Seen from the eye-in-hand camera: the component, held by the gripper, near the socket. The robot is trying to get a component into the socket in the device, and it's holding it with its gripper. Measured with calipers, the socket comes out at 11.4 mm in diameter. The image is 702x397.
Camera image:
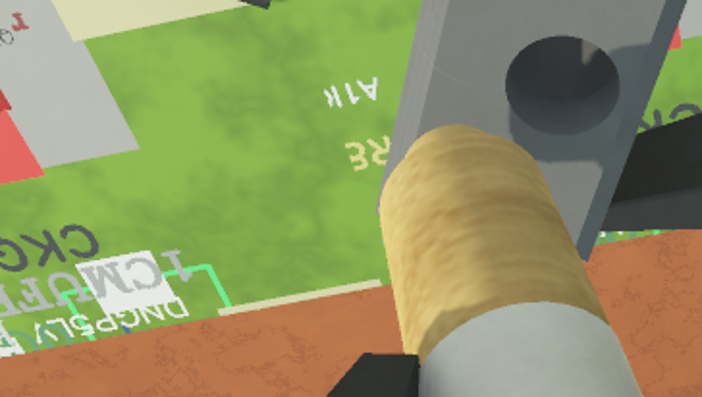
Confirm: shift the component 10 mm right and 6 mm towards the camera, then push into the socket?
Not yet. Tilt the component's rear end 15° left and 3° away from the camera, pivoting on its tip. Then make that move, and guide it straight in.
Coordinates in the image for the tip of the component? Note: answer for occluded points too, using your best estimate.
x=452, y=166
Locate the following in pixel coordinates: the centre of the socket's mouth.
x=562, y=87
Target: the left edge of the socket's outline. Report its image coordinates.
x=505, y=80
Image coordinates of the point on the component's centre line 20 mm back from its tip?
x=492, y=295
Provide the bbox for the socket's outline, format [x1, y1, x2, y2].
[505, 36, 619, 135]
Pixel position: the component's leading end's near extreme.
x=454, y=124
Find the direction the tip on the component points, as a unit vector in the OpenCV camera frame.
[-0.24, -0.60, 0.76]
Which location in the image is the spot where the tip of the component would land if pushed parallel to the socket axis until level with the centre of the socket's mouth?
x=458, y=126
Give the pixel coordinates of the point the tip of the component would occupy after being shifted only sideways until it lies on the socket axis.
x=560, y=126
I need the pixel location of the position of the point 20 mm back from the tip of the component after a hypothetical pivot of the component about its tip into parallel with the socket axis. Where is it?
x=429, y=302
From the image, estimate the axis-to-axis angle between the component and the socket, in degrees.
15
